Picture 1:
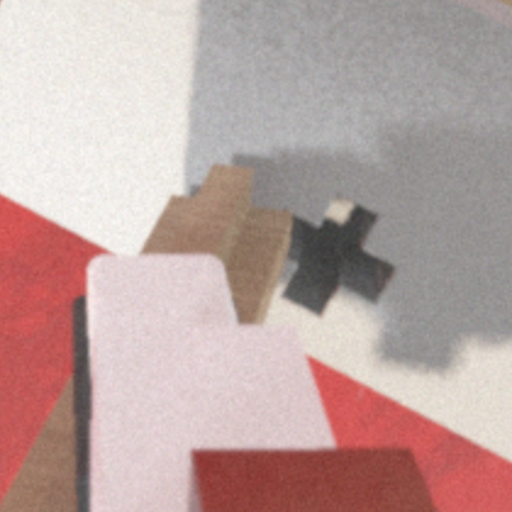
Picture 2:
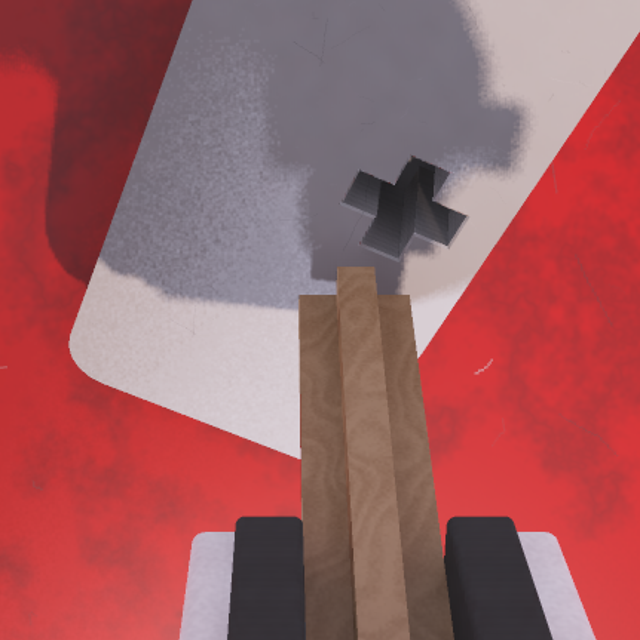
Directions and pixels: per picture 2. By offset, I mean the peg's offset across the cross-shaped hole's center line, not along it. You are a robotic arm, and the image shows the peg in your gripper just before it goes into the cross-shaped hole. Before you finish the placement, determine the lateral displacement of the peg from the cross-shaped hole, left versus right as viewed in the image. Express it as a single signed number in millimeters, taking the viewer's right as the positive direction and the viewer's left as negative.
-5.8 mm
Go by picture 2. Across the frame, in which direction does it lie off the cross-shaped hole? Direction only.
left
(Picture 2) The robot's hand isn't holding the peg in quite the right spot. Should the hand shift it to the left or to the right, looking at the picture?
It should shift it to the right.
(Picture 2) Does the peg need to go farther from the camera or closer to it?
Closer to the camera, by 13.8 mm.
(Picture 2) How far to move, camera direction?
13.8 mm toward the camera.
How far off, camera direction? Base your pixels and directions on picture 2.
13.8 mm too far from the camera.
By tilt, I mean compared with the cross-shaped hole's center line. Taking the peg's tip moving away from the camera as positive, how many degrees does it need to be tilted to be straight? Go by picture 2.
3.4°
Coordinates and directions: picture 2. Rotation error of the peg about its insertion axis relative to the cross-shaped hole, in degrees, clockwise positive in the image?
-21.5
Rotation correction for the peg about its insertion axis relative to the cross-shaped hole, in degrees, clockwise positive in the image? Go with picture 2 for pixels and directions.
+21.5
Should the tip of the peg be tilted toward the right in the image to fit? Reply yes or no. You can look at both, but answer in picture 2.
yes
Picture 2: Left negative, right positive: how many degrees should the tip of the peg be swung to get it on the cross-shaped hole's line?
8.3°
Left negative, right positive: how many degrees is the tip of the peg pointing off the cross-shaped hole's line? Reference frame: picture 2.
-8.3°
